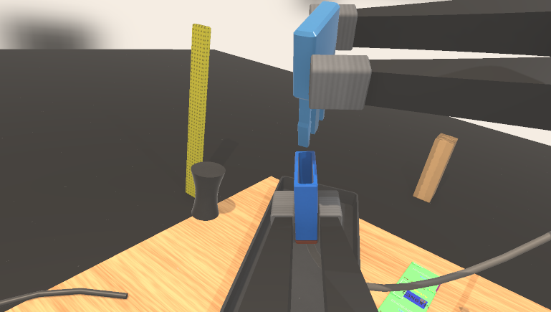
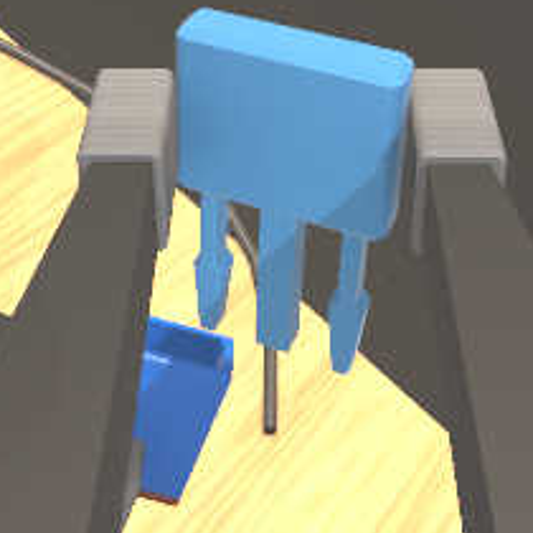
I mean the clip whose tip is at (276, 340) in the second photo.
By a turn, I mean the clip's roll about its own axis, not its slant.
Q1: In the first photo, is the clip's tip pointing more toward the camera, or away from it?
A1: away
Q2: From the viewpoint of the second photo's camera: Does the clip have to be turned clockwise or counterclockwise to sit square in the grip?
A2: counterclockwise
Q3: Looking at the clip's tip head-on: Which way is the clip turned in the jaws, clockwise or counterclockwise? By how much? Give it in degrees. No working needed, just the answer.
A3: counterclockwise, 20 degrees
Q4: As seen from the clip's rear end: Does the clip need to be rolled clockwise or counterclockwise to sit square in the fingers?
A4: counterclockwise
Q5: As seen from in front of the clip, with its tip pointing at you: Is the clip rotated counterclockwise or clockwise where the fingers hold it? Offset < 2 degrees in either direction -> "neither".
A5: counterclockwise
